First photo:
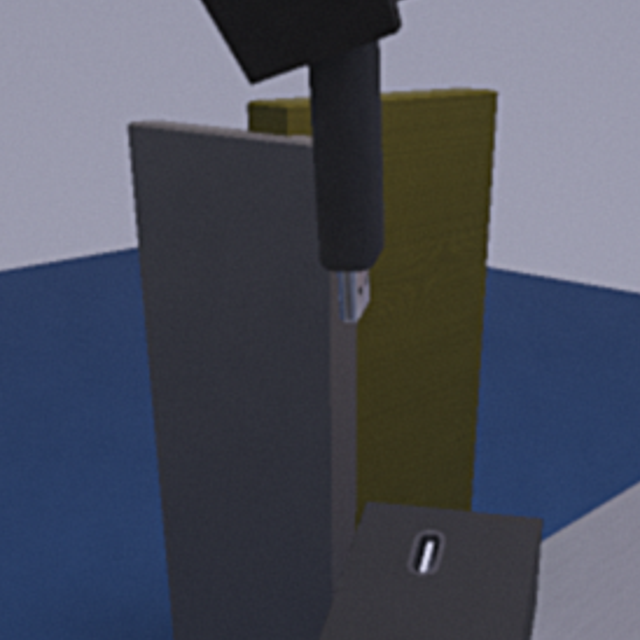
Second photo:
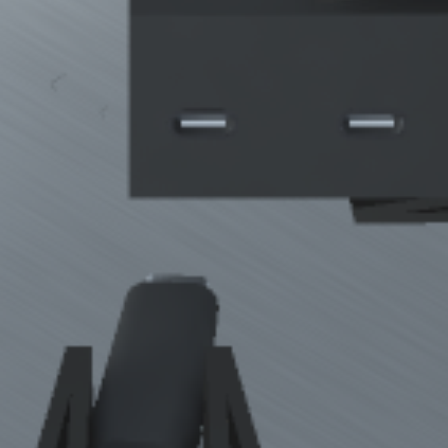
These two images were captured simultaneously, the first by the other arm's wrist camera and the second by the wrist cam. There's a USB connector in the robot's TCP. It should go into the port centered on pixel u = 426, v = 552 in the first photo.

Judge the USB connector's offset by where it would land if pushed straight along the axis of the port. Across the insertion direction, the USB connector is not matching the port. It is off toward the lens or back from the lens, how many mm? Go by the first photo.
Back from the lens, 6.5 mm.
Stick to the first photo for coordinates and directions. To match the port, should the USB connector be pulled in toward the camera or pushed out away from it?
Pulled in
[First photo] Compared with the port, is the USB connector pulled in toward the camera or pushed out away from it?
Pushed out
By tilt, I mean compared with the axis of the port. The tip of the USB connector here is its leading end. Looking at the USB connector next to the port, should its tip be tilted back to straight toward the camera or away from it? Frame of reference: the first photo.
Its tip should be tilted back away from the camera.
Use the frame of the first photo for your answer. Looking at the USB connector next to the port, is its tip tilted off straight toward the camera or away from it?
Its tip is tilted off toward the camera.
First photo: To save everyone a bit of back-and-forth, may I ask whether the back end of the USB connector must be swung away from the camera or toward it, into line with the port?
Toward
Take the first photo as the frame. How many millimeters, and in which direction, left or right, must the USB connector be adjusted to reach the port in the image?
8.5 mm, right
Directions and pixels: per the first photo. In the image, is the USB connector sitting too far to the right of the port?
No
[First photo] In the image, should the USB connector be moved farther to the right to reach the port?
Yes
